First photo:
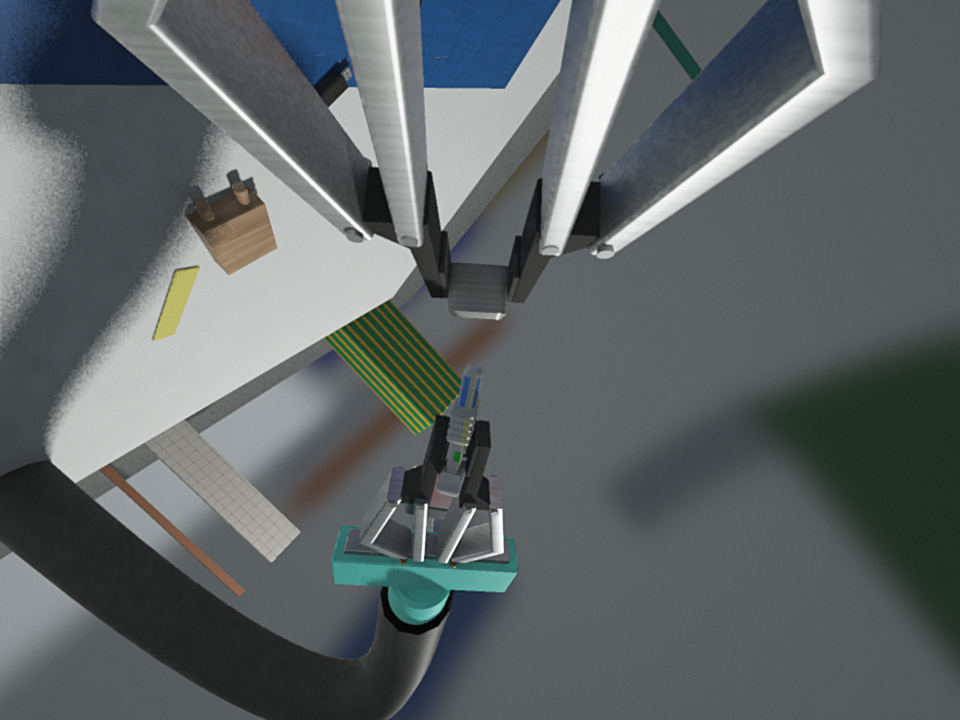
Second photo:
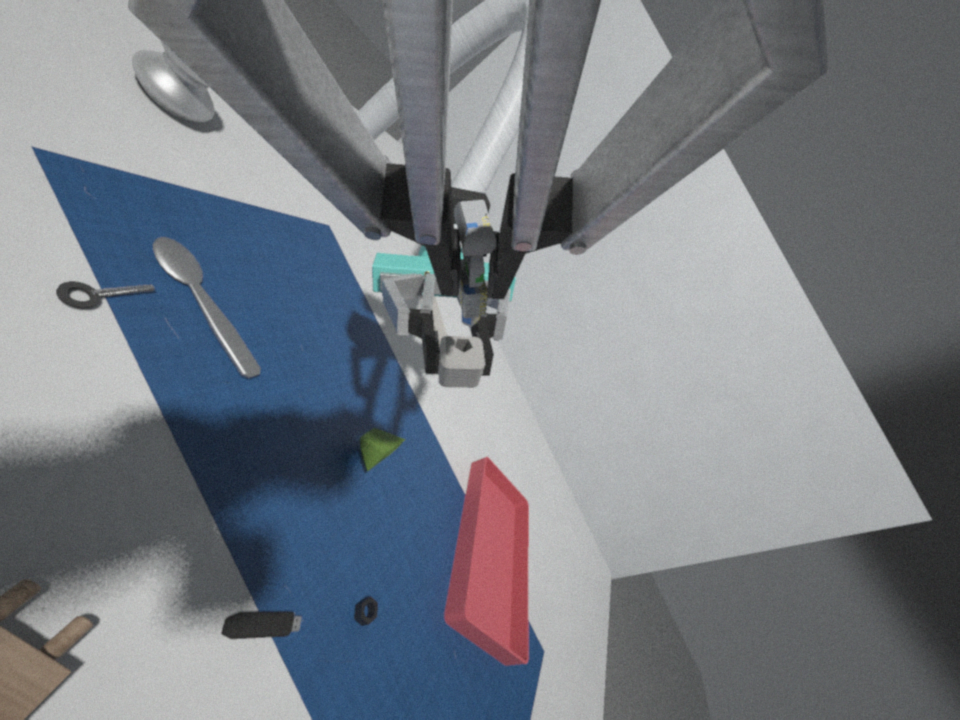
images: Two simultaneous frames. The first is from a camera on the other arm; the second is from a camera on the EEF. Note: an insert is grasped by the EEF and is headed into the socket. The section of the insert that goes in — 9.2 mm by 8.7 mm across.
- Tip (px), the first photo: (474, 366)
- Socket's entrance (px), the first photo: (477, 317)
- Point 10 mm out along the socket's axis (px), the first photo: (476, 340)
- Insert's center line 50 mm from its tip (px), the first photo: (455, 459)
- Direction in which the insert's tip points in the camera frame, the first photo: [0.19, -0.93, -0.32]
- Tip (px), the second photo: (469, 322)
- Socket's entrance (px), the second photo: (463, 344)
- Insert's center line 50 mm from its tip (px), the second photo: (473, 249)
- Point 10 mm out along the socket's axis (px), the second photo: (466, 333)
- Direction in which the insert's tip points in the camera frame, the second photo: [-0.06, 0.46, 0.88]
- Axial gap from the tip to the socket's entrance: 0.0218 m
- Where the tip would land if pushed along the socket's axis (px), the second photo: (463, 349)
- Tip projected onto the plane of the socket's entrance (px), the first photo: (477, 317)
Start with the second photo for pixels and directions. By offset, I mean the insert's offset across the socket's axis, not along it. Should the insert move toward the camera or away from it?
away
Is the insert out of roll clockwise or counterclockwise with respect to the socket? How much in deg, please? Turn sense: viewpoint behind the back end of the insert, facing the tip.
Counterclockwise, 7.7°
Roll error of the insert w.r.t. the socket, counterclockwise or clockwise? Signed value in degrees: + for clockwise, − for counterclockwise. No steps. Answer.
-7.7
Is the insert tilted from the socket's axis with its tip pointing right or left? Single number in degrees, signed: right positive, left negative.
5.3
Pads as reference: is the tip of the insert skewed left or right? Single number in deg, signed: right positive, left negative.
0.0
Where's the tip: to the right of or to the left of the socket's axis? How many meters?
Right, 0.0006 m
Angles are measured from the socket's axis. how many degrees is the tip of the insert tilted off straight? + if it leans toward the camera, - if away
-10.6°
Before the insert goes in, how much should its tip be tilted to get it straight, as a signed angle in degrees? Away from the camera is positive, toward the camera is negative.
-10.6°
